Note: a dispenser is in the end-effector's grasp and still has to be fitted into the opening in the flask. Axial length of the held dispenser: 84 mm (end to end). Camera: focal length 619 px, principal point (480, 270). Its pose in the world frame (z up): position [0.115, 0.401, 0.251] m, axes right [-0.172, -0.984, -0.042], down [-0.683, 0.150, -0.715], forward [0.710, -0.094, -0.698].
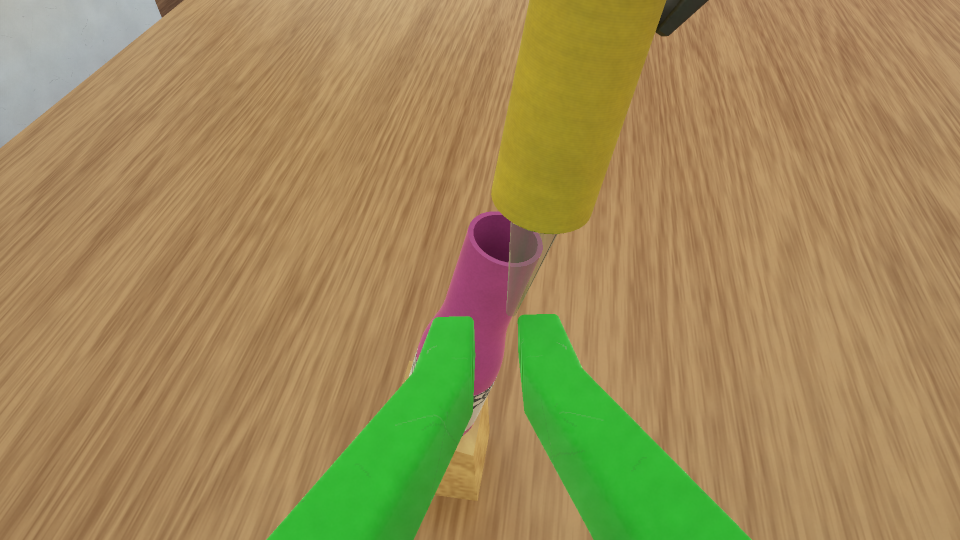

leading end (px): (511, 312)
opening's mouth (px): (505, 238)
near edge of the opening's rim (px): (496, 259)
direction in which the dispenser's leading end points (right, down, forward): [-0.15, 0.71, 0.69]
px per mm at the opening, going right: 3.5
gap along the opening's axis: 10.2 mm
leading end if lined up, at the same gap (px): (516, 212)
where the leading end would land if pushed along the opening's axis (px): (499, 338)

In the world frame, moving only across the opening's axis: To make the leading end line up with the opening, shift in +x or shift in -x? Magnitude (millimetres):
+x, 35.0 mm

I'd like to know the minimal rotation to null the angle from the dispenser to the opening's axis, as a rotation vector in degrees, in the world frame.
[5, -4, -1]

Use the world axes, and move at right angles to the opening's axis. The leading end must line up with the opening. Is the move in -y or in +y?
-y

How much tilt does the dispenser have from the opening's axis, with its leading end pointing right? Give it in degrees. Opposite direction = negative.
6.4

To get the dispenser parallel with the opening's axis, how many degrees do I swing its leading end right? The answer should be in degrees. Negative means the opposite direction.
-6.4

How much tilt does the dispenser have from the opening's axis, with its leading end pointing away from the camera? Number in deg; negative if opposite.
-1.3

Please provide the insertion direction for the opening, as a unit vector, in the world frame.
[0.09, 0.27, -0.96]

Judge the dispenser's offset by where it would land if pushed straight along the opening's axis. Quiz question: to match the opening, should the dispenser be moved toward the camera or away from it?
Away from it

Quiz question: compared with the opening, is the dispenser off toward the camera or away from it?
Toward it
